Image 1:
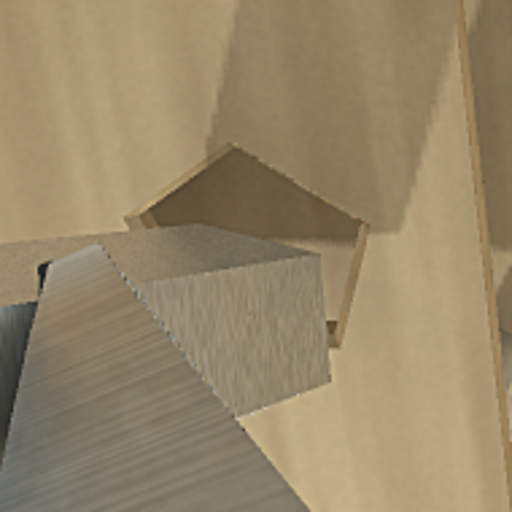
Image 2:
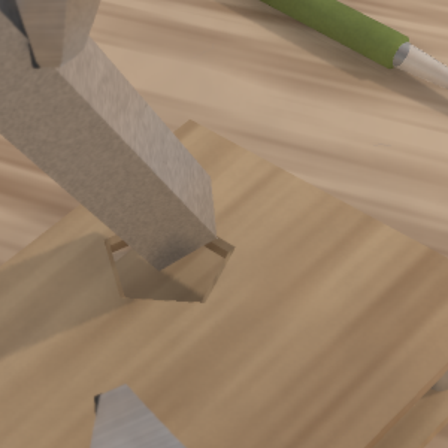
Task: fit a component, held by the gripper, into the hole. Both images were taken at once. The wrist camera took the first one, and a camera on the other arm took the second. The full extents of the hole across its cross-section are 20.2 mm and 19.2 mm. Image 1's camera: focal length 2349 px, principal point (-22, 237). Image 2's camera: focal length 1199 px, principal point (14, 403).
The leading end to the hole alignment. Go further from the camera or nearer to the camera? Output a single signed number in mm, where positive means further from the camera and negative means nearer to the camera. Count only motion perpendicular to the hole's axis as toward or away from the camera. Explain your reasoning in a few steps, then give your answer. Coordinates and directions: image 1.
Image 1: leading end at (240, 323), hole at (249, 256)
Image 2: leading end at (170, 218), hole at (167, 258)
Let g be the gap along the axis, d the offset away from image 1's camera, and s the offset to the right in image 1
s ≈ 1.8 mm
In image 1 it looks 5.5 mm out along the axis: 0.62 g + 0.78 d - 0.01 s = 5.5
In image 2 it looks 0.4 mm across the axis (right is positive): 0.94 d - 0.35 s = 0.4
Solving: g = 7.5 mm, d = 1.1 mm
=> -1.1
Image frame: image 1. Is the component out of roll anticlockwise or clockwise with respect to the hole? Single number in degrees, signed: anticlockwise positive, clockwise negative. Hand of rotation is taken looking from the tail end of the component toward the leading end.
+24
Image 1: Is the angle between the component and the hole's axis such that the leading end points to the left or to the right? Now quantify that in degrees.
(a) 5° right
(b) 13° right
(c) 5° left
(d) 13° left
b
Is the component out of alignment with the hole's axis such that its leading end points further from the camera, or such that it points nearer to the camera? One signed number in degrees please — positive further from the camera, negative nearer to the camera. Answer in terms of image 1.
+29
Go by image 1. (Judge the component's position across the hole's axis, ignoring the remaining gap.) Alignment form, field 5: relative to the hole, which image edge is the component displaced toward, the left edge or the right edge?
Right edge
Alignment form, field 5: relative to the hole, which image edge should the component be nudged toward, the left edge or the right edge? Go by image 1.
Left edge
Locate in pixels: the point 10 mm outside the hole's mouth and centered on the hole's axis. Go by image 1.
(216, 322)
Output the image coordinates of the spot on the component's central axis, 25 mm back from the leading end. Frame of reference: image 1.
(148, 346)
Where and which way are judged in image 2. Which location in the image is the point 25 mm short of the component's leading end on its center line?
(109, 157)
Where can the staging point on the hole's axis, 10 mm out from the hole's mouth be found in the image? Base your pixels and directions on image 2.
(168, 215)
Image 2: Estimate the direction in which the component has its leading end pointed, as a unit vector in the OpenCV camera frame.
[0.47, 0.22, 0.85]
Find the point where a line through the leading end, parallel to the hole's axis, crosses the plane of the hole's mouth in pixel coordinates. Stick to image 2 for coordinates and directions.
(169, 250)
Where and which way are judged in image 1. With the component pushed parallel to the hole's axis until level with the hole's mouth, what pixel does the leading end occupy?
(264, 274)
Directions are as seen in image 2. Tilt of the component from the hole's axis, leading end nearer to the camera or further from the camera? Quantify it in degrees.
Further, 24°
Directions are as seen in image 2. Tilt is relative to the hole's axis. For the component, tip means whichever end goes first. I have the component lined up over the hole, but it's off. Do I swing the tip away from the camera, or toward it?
Toward the camera.
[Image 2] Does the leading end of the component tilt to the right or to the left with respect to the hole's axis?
Right
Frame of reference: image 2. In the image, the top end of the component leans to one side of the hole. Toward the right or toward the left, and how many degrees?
Toward the left, 21°
